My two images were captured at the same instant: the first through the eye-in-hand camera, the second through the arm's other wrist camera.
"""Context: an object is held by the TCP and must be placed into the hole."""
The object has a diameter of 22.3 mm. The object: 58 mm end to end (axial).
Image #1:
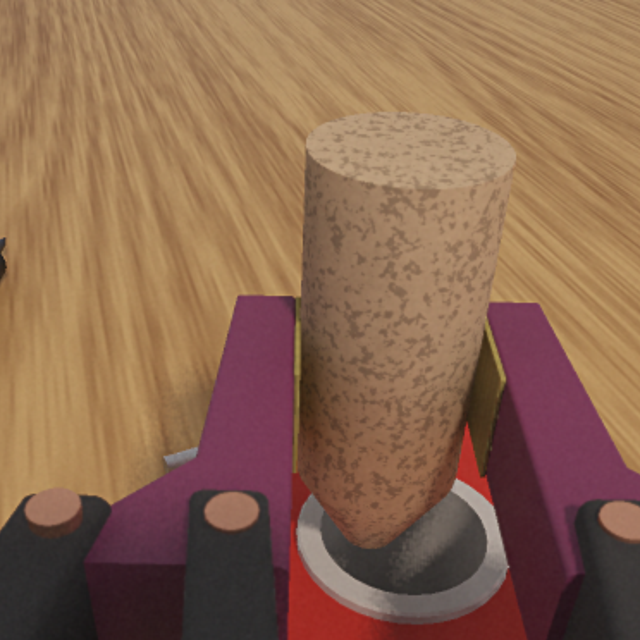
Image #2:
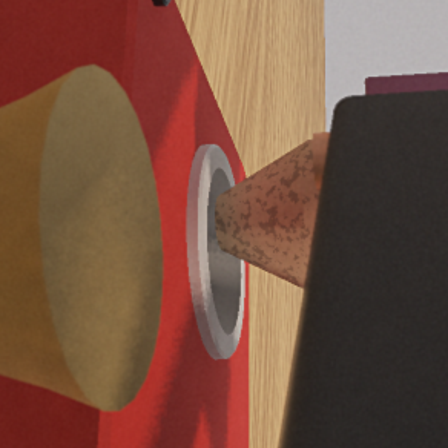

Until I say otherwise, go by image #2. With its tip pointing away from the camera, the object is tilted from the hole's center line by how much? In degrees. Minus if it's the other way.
1

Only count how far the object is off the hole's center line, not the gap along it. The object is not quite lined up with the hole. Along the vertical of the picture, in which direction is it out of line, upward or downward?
Upward

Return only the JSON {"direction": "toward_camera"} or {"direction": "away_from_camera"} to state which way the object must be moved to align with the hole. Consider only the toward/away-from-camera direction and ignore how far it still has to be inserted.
{"direction": "away_from_camera"}

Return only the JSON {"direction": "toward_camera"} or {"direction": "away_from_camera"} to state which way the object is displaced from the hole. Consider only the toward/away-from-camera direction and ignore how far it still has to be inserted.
{"direction": "toward_camera"}
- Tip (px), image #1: (368, 528)
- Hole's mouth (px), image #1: (403, 530)
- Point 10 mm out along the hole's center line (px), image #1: (410, 480)
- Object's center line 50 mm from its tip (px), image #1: (402, 215)
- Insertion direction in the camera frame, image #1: [-0.03, 0.80, 0.60]
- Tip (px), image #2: (221, 223)
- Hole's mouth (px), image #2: (225, 251)
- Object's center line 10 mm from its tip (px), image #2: (290, 219)
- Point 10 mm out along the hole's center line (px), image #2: (292, 247)
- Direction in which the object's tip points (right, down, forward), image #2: [-1.00, 0.05, 0.05]
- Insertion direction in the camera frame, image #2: [-1.00, 0.06, 0.03]
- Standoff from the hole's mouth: 0.2 mm
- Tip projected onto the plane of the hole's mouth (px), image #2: (219, 223)
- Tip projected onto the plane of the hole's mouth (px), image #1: (368, 529)
